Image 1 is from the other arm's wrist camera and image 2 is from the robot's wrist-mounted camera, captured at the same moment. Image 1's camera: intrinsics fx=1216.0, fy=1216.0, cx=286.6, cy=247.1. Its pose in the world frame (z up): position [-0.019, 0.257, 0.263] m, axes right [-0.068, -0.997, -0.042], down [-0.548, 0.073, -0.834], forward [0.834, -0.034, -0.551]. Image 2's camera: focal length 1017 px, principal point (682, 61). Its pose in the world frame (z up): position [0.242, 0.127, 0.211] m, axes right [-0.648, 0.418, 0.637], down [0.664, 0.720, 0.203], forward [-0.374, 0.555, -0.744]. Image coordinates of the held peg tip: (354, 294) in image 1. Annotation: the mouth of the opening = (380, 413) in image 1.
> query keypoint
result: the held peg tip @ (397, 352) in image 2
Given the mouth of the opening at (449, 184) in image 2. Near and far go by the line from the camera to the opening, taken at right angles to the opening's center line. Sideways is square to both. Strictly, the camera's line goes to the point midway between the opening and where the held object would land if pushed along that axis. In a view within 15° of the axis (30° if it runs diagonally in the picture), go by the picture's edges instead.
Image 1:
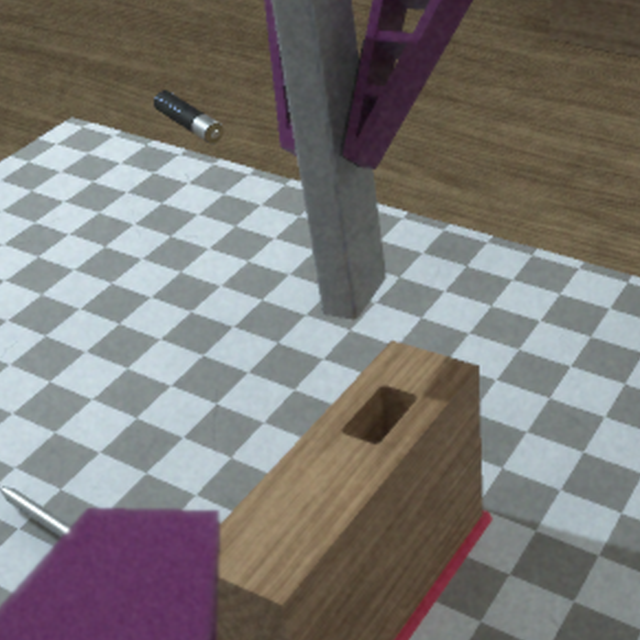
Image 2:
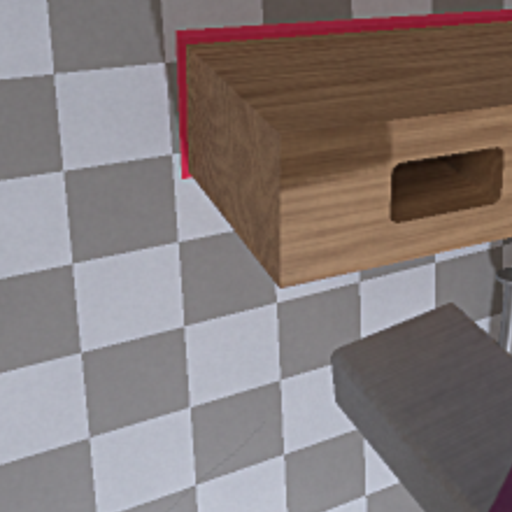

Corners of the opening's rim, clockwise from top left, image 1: (382, 384), (420, 396), (377, 445), (339, 432)
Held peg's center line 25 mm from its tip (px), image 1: (343, 214)
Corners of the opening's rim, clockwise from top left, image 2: (391, 163), (505, 145), (501, 202), (389, 224)
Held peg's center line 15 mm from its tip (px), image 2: (445, 403)
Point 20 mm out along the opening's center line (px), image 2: (505, 228)
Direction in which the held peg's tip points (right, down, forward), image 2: [-0.66, -0.29, 0.69]
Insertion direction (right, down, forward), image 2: [-0.63, -0.28, 0.73]
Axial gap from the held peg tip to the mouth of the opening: 20.9 mm
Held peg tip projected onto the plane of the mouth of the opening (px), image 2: (345, 293)
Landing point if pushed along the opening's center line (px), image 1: (360, 357)
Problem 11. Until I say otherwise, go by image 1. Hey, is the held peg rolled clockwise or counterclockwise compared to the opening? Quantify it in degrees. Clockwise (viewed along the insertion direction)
7° counterclockwise
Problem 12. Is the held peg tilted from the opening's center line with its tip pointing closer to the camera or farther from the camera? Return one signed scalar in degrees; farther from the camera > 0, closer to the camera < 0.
+1
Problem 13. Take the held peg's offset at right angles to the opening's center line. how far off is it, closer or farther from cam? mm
farther, 24.7 mm
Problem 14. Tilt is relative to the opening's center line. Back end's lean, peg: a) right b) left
b
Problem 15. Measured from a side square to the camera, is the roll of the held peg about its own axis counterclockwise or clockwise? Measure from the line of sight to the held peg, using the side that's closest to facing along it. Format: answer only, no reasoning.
Clockwise
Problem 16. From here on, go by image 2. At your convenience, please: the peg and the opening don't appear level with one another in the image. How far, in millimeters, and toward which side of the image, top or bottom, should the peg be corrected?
Toward the top, 25.0 mm
